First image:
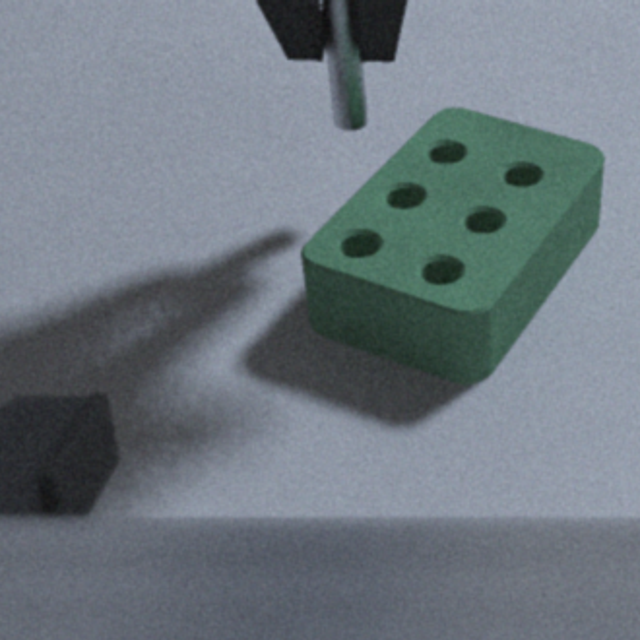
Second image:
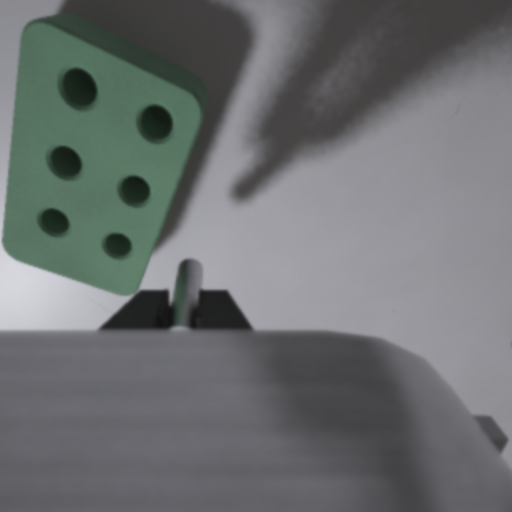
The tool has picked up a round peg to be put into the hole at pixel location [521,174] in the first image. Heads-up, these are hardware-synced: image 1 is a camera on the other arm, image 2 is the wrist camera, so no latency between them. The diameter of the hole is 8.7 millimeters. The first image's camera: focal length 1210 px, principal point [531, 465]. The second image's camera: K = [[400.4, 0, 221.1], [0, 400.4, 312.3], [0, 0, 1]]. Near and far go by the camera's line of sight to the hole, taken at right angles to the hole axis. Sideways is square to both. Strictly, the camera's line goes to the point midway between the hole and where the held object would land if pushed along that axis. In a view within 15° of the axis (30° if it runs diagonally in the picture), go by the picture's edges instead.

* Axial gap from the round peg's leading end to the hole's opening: 3.1 mm
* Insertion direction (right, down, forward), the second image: [0.02, -0.64, 0.77]
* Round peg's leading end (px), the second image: [190, 269]
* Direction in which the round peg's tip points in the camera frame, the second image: [0.02, -0.64, 0.77]
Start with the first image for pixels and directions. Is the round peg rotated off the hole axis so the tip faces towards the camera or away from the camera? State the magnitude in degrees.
0°
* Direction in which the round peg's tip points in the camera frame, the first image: [-0.03, 0.68, 0.73]
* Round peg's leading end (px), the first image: [350, 121]
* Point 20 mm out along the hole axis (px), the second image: [29, 257]
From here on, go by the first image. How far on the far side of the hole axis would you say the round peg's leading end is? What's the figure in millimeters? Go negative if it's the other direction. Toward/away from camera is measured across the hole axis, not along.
+18.8
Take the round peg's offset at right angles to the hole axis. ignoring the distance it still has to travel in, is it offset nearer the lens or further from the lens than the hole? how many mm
further from the lens, 18.8 mm
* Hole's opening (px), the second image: [54, 222]
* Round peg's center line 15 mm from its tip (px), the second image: [186, 297]
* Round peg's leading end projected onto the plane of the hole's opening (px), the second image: [191, 264]
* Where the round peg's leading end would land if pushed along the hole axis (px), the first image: [351, 133]
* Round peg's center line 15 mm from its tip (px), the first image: [345, 64]
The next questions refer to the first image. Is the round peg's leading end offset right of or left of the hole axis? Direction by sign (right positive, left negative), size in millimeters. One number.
-40.2
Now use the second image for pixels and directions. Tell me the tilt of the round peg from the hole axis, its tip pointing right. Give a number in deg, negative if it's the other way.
0
